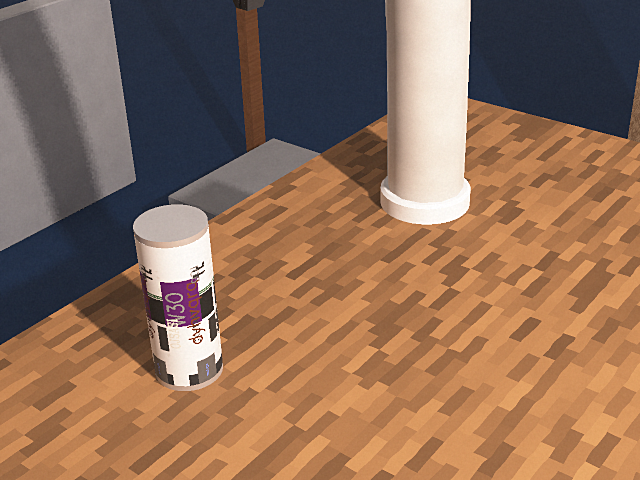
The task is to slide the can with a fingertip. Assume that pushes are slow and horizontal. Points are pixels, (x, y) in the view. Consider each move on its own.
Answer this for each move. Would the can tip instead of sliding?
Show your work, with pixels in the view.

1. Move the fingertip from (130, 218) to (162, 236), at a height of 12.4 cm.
Center of mass: (180, 299)
The push is 12.4 cm up, and the edge of the base is 2.6 cm past the center of mass.
Tipping takes table friction over about 0.2, and most tables have more.
Answer: Yes.

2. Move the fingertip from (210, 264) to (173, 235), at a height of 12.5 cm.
Center of mass: (180, 299)
The push is 12.5 cm up, and the edge of the base is 2.6 cm past the center of mass.
Tipping takes table friction over about 0.2, and most tables have more.
Answer: Yes.
